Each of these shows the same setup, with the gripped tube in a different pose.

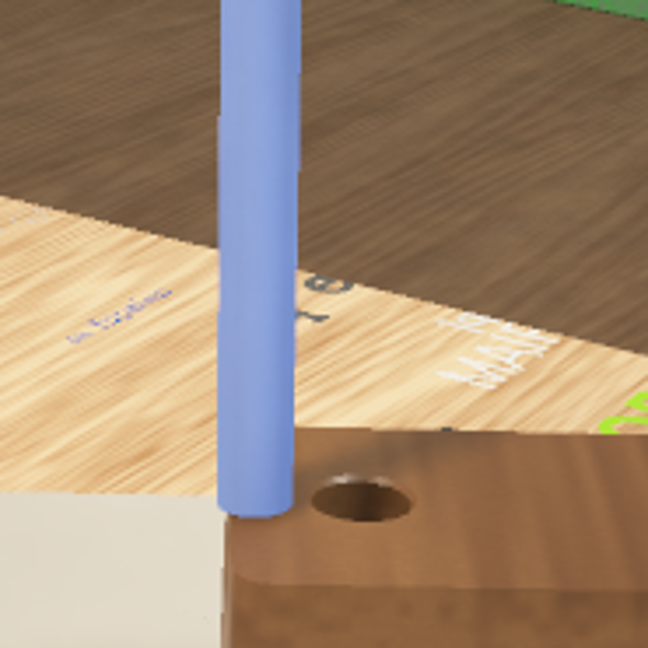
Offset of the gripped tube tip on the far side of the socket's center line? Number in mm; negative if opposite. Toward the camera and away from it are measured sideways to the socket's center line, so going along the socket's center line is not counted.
-3

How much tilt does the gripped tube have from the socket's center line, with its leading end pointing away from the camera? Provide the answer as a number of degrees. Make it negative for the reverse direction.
-4

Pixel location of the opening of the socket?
[362, 497]

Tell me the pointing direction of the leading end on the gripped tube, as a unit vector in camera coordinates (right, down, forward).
[-0.04, 0.95, 0.32]

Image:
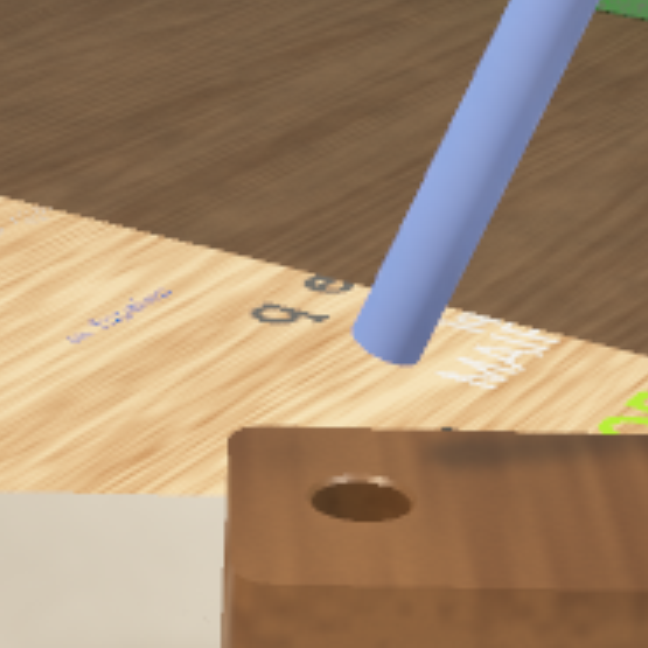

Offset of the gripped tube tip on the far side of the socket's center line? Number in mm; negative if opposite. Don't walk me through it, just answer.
4

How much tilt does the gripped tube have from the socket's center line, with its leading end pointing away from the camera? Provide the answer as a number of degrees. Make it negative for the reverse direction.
7

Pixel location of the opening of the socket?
[362, 497]

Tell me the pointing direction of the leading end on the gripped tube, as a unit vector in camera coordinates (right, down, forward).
[-0.41, 0.80, 0.44]

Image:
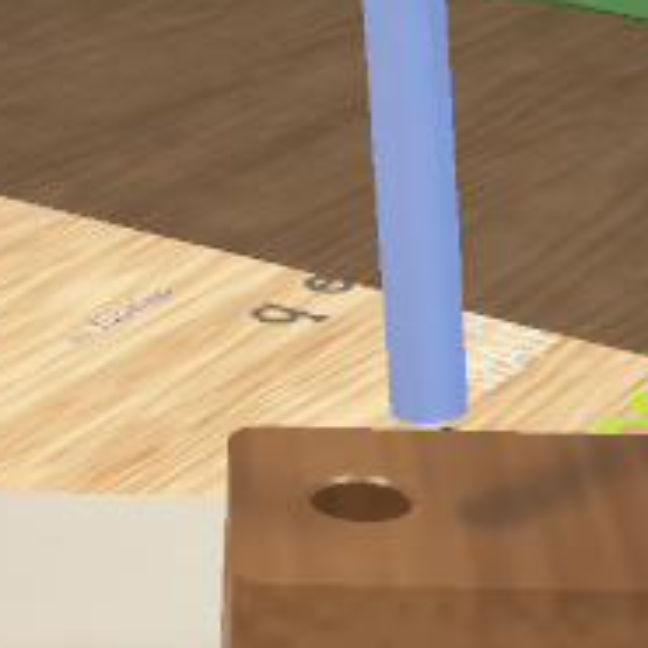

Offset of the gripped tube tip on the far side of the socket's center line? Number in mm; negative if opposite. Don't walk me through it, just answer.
-7

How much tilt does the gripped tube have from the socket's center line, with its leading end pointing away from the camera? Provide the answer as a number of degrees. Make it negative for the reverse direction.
-2

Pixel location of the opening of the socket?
[362, 497]

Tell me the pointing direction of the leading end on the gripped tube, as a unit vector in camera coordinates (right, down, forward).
[0.05, 0.94, 0.34]

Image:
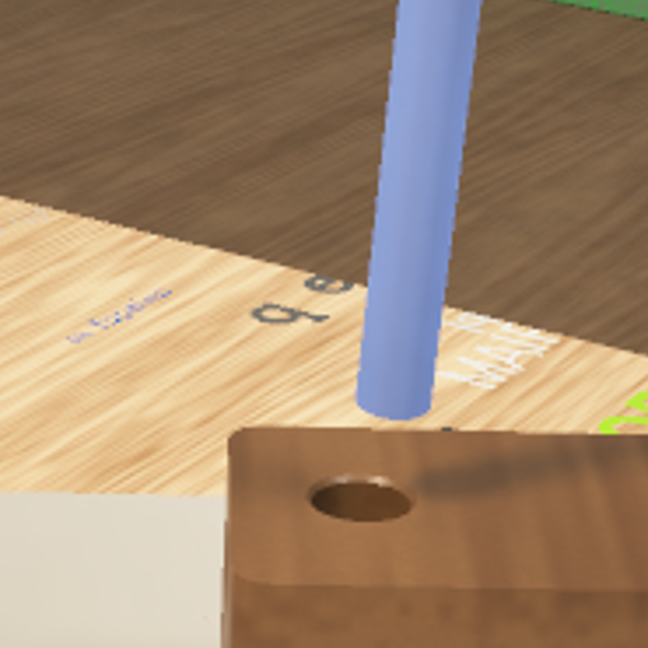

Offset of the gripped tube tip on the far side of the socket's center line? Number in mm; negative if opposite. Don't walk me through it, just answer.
-1

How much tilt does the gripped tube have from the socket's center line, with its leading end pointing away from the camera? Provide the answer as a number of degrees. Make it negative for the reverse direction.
5

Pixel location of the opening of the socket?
[362, 497]

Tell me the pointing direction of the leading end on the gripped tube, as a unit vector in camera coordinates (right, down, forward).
[-0.12, 0.88, 0.45]

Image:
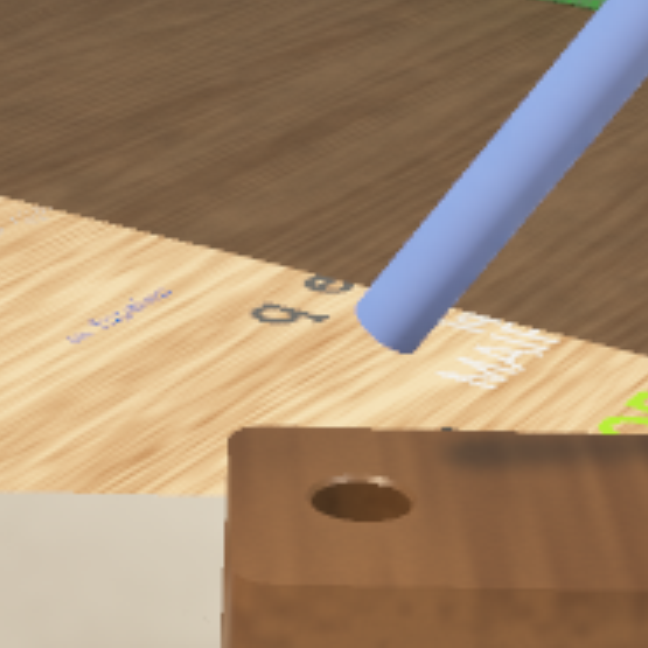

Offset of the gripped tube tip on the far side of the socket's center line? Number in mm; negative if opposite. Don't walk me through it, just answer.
4

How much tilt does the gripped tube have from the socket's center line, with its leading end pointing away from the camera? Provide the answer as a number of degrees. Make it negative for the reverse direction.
10

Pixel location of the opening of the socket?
[362, 497]

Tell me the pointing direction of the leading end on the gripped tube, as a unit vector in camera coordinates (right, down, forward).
[-0.60, 0.68, 0.42]

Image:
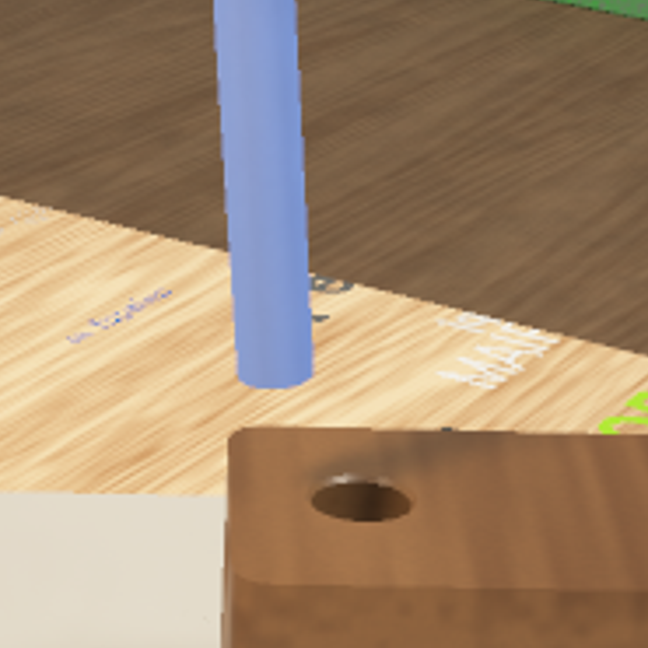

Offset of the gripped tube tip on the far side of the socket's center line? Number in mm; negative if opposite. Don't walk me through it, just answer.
-1

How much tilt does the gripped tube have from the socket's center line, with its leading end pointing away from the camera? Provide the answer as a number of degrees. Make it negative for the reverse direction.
3

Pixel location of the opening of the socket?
[362, 497]

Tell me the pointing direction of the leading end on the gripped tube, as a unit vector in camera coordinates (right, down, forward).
[0.01, 0.90, 0.43]

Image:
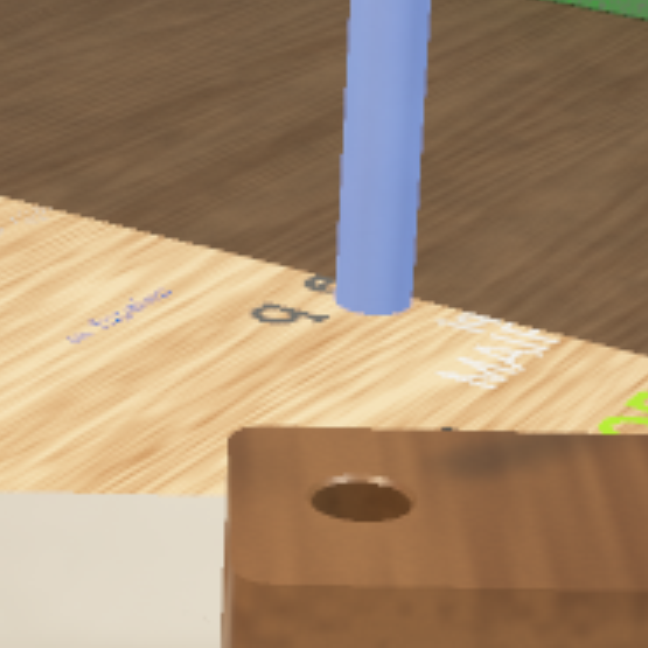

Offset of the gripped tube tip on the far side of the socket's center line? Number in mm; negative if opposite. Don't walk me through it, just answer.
0

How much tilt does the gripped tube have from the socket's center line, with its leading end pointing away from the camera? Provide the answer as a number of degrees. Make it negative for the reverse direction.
0

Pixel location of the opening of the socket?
[362, 497]

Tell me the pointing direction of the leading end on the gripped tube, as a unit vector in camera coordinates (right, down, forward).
[-0.07, 0.93, 0.37]

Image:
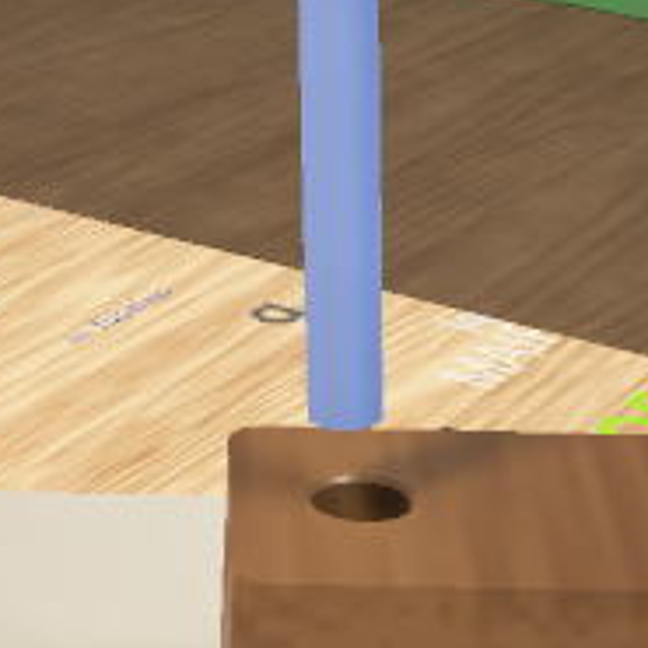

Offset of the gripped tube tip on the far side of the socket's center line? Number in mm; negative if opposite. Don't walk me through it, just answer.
0

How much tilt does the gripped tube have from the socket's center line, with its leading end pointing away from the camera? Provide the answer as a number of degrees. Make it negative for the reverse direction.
-1

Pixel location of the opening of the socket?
[362, 497]

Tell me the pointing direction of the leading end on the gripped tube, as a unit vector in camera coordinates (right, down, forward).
[-0.01, 0.93, 0.36]
